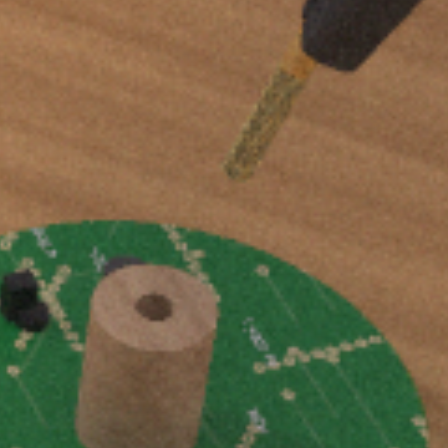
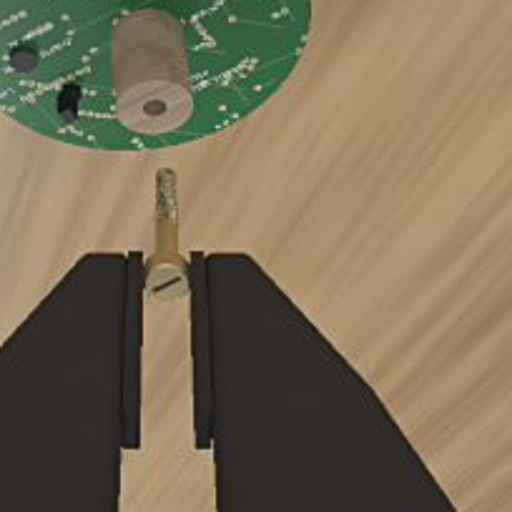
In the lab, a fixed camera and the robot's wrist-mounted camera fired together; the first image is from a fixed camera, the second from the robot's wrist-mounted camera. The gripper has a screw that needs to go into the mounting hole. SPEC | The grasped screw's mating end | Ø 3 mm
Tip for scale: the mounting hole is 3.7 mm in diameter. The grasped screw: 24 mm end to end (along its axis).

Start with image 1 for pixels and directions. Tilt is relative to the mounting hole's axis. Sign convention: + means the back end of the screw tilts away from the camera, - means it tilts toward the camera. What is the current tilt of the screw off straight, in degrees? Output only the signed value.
+5

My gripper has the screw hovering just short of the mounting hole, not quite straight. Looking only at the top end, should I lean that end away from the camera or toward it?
Toward the camera.

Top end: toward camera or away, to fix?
toward

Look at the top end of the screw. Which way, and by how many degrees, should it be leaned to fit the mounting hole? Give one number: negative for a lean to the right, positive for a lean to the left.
+17°

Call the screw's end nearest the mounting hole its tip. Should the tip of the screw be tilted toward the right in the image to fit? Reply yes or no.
yes

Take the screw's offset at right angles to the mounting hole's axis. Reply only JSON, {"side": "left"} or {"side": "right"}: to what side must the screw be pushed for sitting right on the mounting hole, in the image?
{"side": "left"}
